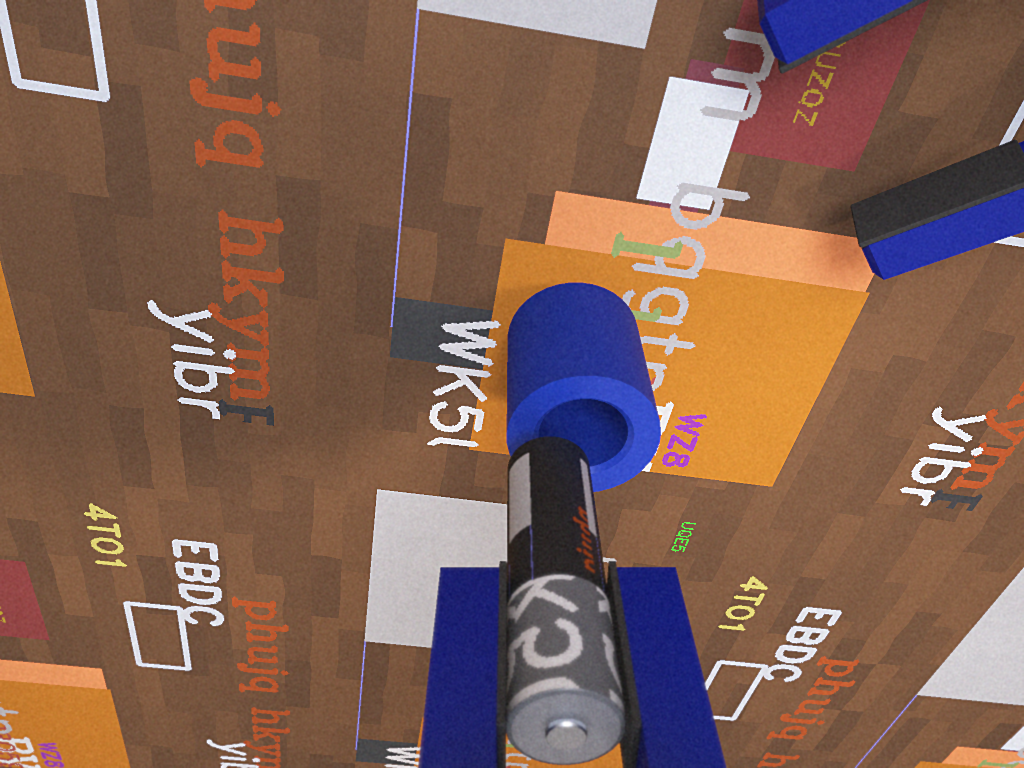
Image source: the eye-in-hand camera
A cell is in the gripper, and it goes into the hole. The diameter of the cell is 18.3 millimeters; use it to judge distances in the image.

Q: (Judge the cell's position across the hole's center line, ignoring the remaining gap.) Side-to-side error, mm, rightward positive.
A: -8 mm
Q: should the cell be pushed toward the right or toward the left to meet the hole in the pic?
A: toward the right
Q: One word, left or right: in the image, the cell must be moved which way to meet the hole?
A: right
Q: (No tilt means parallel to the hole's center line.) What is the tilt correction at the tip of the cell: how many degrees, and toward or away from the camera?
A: 6° toward the camera
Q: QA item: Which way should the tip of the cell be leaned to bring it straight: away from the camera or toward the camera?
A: The tip should be leaned 6° toward the camera.
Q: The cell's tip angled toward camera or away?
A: away
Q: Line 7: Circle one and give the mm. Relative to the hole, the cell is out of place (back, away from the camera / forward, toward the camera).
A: Back, away from the camera, 1 mm
